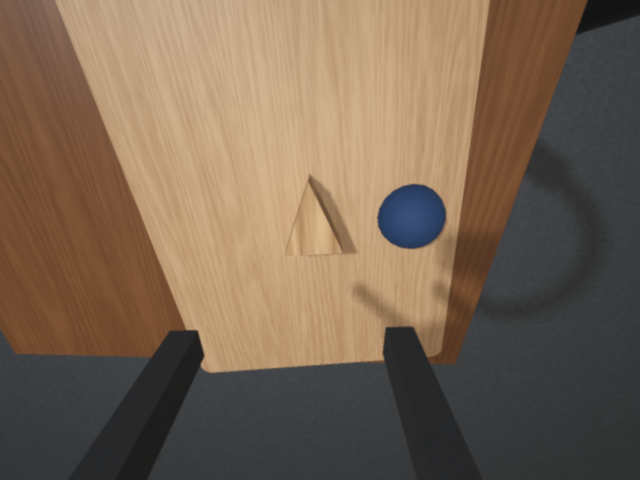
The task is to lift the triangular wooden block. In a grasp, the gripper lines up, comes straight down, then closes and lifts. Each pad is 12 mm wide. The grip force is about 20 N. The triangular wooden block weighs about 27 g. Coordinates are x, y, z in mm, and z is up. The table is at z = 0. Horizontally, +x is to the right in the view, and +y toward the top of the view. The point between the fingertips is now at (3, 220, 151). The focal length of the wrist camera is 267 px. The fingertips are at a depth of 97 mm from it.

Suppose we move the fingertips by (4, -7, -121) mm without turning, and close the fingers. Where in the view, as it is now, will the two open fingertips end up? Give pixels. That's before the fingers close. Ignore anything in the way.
(269, 228) and (352, 226)

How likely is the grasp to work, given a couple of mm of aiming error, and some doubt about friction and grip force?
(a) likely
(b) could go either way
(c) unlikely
b
